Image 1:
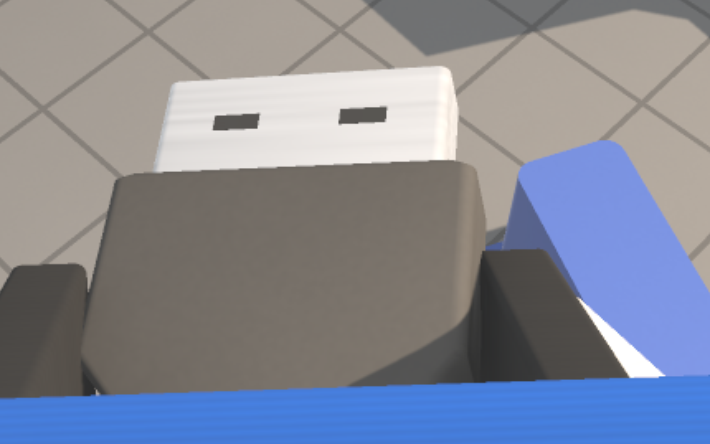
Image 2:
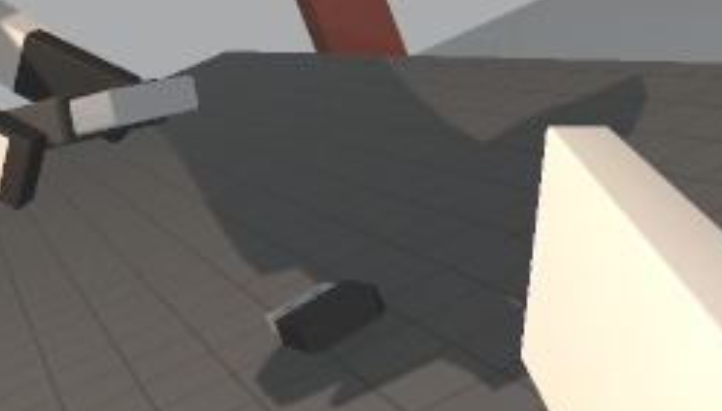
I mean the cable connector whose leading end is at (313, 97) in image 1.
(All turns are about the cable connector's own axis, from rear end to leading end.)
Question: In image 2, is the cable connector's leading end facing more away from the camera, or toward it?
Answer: toward
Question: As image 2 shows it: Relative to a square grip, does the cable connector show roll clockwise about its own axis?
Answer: yes
